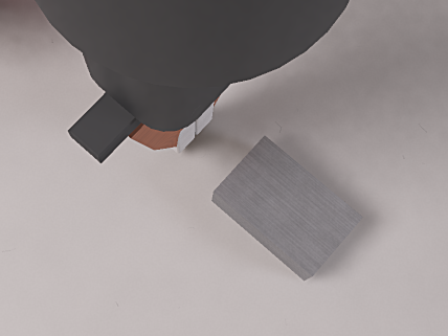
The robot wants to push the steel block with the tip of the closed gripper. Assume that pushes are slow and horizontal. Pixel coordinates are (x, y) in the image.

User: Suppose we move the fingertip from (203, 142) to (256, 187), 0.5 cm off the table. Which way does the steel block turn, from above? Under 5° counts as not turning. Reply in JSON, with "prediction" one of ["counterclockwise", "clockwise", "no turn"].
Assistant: {"prediction": "no turn"}
